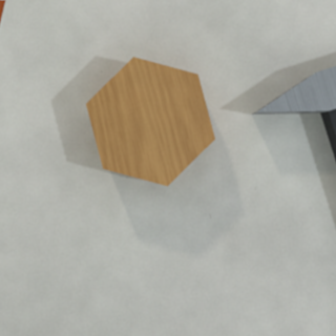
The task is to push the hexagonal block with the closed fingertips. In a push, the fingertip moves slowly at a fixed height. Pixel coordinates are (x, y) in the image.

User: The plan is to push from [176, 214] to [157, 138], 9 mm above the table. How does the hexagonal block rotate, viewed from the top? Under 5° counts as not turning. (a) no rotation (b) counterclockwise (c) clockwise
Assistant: a
